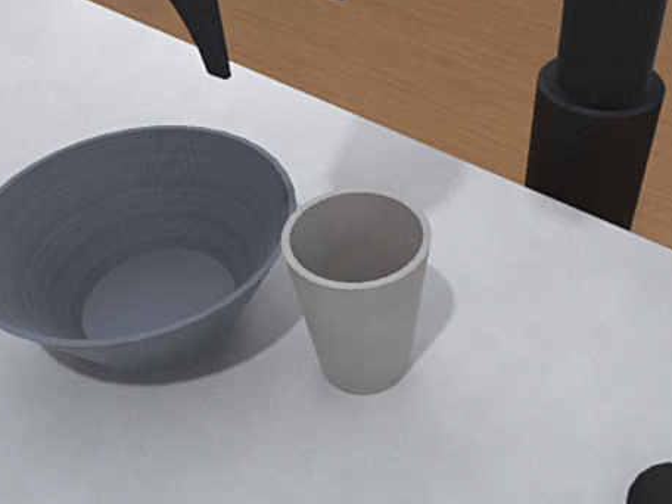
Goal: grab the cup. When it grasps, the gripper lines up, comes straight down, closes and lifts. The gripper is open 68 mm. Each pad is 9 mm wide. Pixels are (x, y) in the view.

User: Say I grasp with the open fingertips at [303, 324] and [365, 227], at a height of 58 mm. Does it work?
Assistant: Yes.
